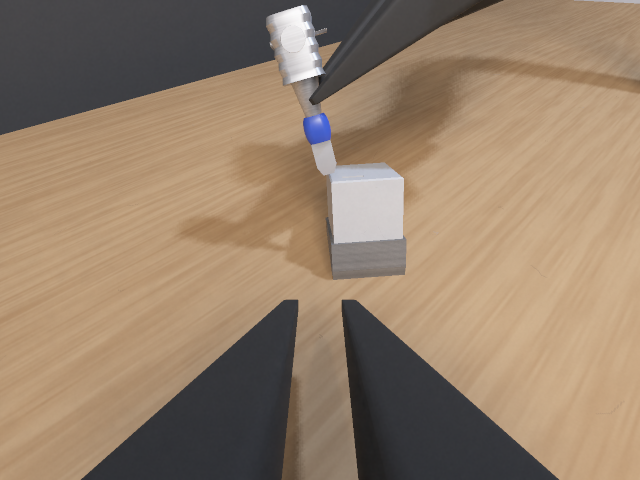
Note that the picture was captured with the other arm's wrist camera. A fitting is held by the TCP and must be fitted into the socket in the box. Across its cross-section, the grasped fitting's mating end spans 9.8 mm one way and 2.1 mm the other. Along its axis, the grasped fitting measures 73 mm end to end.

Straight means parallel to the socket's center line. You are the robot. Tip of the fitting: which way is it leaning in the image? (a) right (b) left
a
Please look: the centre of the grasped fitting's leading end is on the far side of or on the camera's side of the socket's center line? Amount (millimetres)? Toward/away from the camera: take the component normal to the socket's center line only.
Unclear from this view: probably between 11.0 mm to the camera's side and 0.0 mm. A closer look or another angle would help.
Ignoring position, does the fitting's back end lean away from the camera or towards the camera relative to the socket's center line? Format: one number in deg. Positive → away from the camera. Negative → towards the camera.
0
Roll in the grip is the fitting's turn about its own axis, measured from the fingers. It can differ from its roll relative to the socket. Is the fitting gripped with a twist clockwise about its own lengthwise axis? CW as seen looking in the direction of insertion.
Yes
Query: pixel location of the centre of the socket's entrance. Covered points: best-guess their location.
[353, 176]
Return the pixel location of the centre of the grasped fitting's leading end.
[329, 173]
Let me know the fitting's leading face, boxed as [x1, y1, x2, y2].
[323, 172, 334, 175]
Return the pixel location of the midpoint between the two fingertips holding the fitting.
[306, 103]
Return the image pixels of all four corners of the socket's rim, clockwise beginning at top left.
[341, 176], [363, 175], [364, 176], [342, 178]
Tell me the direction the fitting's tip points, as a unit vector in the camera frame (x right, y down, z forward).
[0.26, 0.91, 0.34]
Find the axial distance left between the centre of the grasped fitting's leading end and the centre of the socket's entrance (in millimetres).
2.4
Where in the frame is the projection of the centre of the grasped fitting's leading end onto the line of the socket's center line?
[353, 172]
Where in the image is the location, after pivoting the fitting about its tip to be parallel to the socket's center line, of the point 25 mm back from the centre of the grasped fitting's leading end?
[326, 122]
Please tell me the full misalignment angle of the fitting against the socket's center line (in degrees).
12
